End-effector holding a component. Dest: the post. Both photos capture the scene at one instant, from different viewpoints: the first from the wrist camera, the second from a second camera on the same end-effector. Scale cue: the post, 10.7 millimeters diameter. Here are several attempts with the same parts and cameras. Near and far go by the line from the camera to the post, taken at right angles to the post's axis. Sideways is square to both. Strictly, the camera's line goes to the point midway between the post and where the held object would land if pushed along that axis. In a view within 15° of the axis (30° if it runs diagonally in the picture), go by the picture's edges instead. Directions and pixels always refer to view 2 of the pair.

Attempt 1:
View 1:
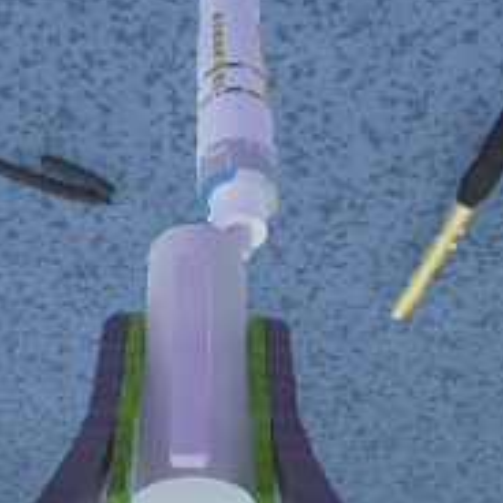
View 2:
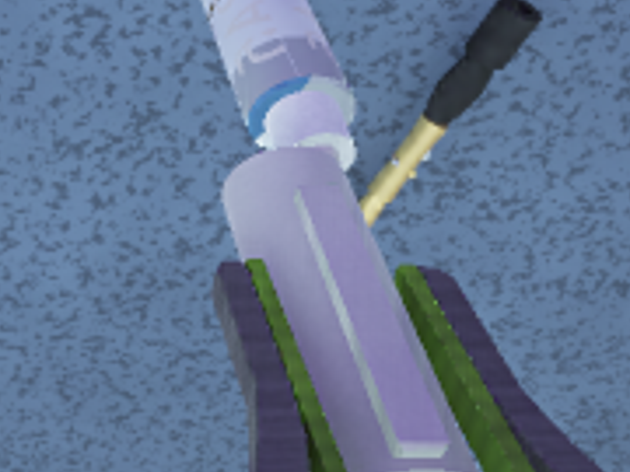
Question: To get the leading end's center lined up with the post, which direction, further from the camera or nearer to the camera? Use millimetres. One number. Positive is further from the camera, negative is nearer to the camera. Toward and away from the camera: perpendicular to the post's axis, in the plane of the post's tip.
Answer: 5.3
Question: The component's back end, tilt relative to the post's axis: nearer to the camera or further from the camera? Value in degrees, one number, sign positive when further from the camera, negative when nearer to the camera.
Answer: 0
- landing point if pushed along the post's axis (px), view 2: (278, 176)

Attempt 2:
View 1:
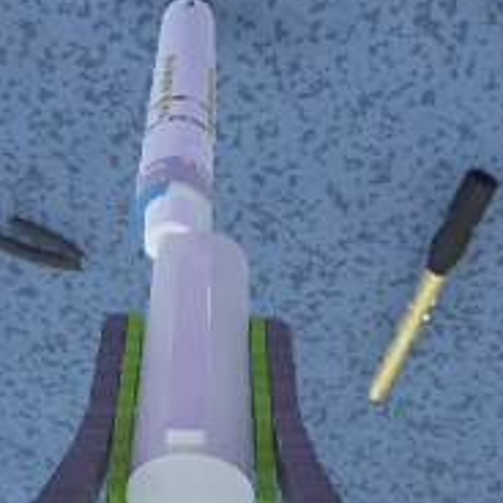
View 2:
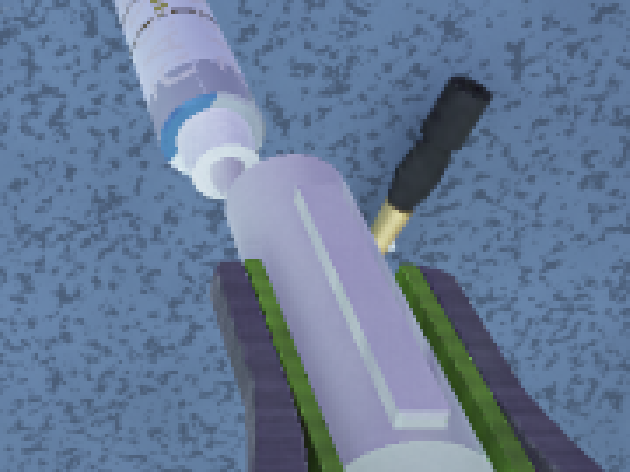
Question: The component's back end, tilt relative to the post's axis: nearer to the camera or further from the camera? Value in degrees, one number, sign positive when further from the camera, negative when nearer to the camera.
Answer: 0
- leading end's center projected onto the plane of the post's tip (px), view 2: (279, 188)

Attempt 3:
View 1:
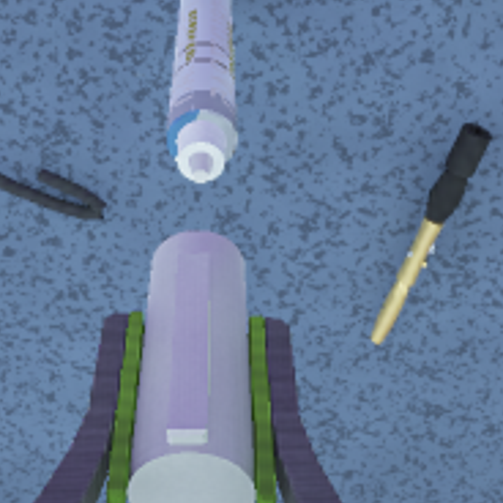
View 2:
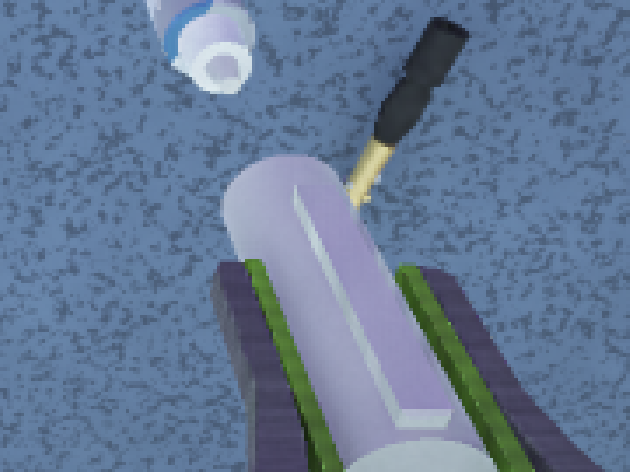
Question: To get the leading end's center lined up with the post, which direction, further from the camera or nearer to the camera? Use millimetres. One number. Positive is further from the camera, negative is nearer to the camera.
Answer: 0.0
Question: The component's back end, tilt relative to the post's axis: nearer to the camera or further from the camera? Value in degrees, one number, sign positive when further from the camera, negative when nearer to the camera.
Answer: 0
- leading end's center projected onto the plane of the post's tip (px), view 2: (230, 86)

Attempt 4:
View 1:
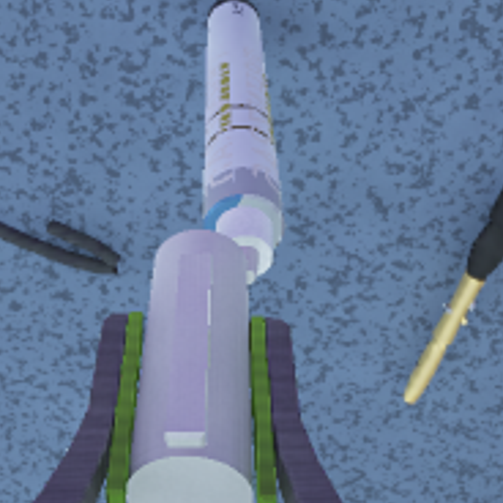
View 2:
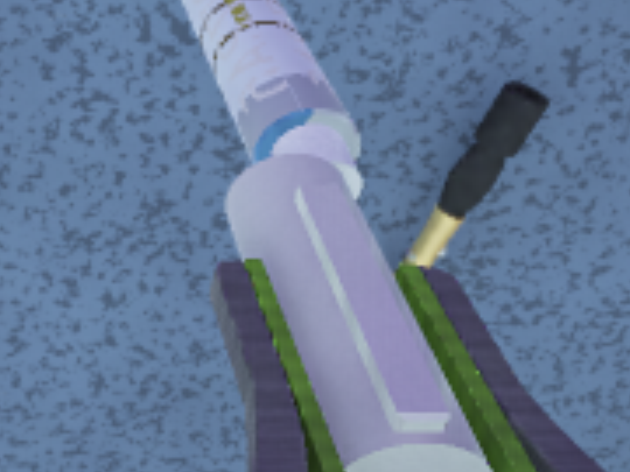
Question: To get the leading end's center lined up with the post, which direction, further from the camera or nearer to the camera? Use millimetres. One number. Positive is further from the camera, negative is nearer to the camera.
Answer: 6.5
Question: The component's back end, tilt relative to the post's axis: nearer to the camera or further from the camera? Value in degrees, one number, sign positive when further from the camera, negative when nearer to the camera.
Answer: 1
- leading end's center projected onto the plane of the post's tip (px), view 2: (284, 196)
